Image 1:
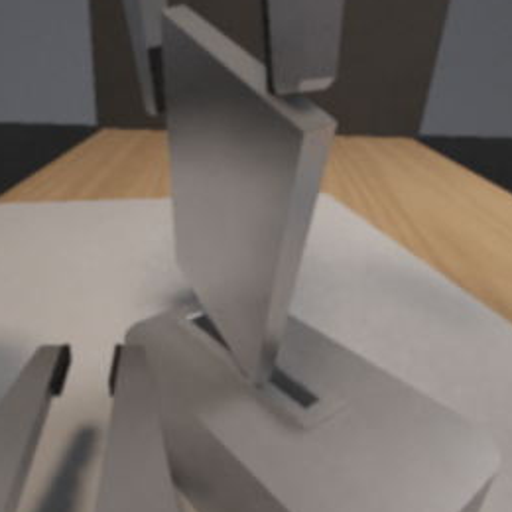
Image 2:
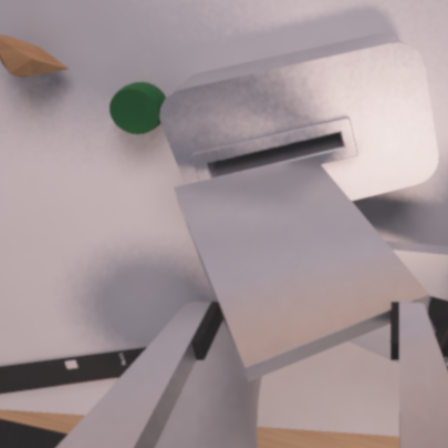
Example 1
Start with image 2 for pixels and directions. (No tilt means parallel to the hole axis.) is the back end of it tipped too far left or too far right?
right

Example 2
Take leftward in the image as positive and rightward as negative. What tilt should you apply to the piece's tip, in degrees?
-23°

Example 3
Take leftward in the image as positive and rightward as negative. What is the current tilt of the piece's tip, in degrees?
23°

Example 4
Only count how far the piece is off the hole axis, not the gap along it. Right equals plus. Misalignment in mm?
-9.5 mm

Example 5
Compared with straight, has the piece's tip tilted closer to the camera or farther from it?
Closer to the camera.

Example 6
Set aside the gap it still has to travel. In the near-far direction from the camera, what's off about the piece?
It's too far from the camera.

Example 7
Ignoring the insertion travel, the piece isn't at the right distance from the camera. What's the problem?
It's too far from the camera.

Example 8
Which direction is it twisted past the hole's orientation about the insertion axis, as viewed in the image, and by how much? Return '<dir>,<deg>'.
clockwise,10

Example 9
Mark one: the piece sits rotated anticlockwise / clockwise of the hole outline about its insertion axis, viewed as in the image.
clockwise

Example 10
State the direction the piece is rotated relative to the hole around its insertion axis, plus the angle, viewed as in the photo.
clockwise, 10°
